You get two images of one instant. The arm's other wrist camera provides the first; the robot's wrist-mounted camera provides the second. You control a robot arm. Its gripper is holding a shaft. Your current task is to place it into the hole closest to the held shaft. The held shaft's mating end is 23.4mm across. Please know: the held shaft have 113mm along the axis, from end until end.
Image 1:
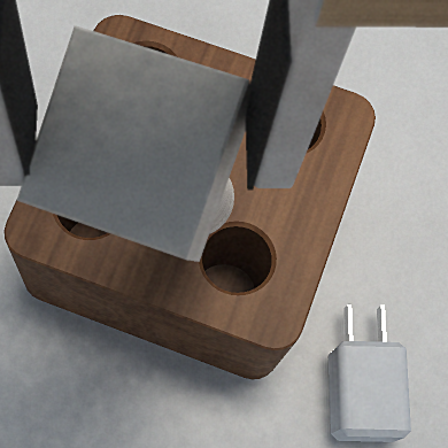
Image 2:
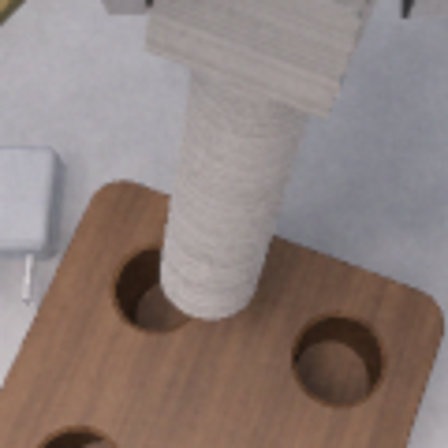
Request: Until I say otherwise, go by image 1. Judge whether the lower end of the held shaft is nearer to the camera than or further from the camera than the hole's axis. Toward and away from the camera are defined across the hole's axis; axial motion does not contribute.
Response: Further

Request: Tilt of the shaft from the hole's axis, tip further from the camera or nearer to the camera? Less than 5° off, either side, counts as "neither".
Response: Further

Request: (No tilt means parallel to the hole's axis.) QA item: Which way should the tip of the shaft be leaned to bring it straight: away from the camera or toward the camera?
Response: The tip should be leaned 19° toward the camera.

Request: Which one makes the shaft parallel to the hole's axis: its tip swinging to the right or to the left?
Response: Left

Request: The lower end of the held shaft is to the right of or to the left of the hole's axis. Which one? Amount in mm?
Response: 17.7 mm left

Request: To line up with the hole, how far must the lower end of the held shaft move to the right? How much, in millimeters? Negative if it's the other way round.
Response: +17.7

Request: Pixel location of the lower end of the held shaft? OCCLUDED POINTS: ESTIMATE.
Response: (195, 198)

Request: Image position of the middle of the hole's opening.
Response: (237, 257)

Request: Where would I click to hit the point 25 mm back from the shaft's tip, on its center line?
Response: (186, 190)

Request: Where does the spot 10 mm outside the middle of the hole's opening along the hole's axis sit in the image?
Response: (240, 248)

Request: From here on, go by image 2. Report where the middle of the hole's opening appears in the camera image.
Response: (157, 287)

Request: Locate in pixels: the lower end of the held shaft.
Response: (207, 279)

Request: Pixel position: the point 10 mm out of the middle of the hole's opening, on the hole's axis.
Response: (153, 279)

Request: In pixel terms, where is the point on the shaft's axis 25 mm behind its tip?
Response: (220, 223)

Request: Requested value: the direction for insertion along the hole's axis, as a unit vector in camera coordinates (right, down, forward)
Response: [0.01, 0.35, 0.94]

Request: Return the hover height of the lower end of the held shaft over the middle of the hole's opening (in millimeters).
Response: 38.3

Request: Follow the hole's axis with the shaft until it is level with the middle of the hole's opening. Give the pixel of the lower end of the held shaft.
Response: (216, 309)

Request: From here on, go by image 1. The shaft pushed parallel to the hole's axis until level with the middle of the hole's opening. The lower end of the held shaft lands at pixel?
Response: (188, 240)

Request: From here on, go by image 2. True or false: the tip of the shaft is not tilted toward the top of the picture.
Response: True

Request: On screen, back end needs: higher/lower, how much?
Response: Lower, 17°
